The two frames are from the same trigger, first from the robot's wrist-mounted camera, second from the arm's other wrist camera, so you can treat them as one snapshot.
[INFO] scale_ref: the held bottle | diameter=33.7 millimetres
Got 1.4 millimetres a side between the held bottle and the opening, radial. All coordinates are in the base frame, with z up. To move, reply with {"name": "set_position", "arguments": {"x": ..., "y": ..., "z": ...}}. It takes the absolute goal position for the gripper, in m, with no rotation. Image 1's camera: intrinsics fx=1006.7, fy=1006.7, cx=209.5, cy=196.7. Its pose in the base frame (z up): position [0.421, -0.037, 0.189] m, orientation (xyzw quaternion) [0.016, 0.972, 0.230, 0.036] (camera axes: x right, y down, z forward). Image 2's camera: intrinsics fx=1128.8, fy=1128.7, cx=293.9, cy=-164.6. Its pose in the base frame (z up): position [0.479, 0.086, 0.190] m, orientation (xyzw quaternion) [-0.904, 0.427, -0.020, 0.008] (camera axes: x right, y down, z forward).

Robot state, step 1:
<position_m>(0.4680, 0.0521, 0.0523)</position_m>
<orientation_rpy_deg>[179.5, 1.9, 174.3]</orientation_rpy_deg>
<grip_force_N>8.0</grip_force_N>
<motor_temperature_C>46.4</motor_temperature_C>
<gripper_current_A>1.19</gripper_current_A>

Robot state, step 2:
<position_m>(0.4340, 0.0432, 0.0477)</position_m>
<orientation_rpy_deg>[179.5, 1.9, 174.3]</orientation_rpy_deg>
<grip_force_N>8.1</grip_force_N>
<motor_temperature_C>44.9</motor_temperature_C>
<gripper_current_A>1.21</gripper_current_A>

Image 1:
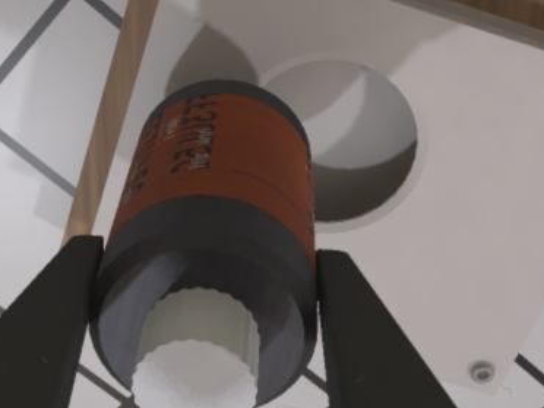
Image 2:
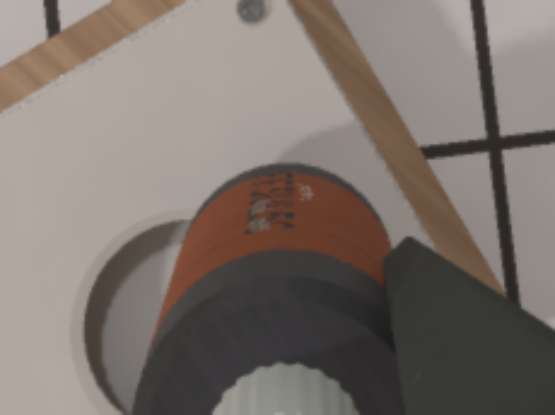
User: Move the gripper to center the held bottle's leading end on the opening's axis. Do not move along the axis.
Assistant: {"name": "set_position", "arguments": {"x": 0.4136, "y": 0.0462, "z": 0.0477}}
